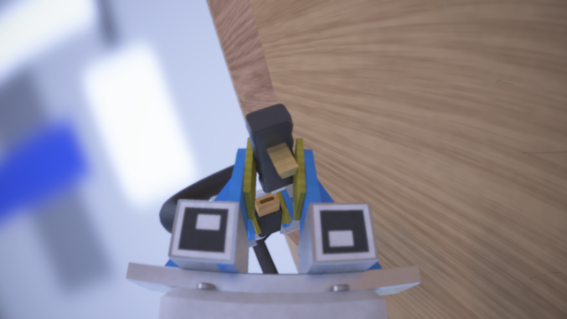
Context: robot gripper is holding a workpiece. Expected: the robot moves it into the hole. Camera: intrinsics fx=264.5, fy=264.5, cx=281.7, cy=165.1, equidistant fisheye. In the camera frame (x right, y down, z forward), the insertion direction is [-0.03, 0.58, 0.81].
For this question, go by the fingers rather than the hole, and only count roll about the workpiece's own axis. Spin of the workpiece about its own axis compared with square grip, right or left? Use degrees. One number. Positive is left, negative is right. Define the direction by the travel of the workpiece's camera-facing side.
-22.5
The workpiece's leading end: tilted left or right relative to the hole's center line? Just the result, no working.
Right
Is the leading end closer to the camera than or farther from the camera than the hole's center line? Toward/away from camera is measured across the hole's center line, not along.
Closer
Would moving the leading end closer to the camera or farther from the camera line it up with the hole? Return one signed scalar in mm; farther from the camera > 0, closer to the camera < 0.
1.6
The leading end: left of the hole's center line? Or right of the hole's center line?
Right
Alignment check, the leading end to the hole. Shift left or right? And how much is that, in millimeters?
4.9 mm left
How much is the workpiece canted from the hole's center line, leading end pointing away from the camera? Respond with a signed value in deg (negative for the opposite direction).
-0.2
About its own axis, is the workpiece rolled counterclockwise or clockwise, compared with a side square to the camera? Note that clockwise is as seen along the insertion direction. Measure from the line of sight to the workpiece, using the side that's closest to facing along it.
Counterclockwise
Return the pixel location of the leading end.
(278, 190)
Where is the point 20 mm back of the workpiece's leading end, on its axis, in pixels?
(274, 162)
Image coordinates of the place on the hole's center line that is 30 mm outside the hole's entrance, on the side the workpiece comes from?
(265, 161)
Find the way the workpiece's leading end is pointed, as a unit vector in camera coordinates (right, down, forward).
[0.06, 0.58, 0.81]
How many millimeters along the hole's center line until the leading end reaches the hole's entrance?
11.9 mm
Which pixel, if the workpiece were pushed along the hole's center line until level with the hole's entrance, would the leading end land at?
(277, 203)
